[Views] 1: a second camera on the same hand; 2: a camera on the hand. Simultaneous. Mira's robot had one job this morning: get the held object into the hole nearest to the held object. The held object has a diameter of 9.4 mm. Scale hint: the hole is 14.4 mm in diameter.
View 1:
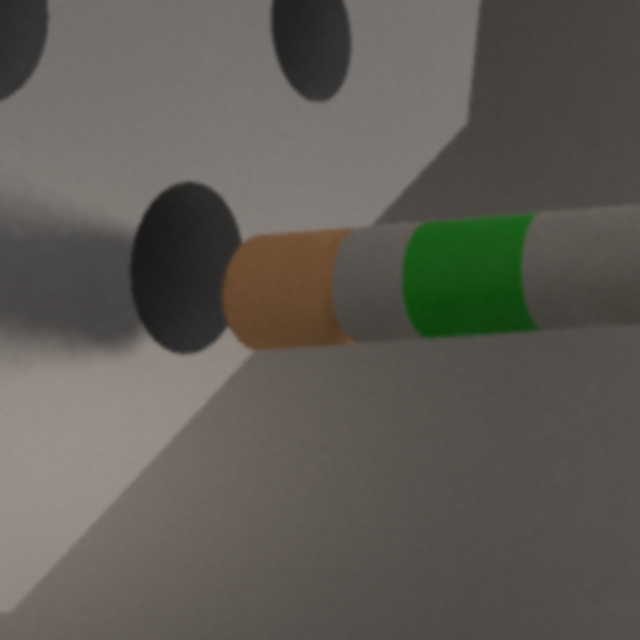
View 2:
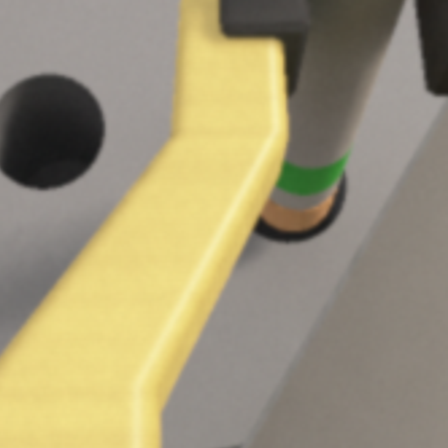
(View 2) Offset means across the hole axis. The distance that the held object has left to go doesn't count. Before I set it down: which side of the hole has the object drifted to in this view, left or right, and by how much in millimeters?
Right, 1 millimeter

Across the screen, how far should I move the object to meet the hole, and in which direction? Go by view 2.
1 mm to the left

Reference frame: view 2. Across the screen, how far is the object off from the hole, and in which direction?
1 mm to the right

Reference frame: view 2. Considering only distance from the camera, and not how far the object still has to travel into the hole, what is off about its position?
It is too close to the camera
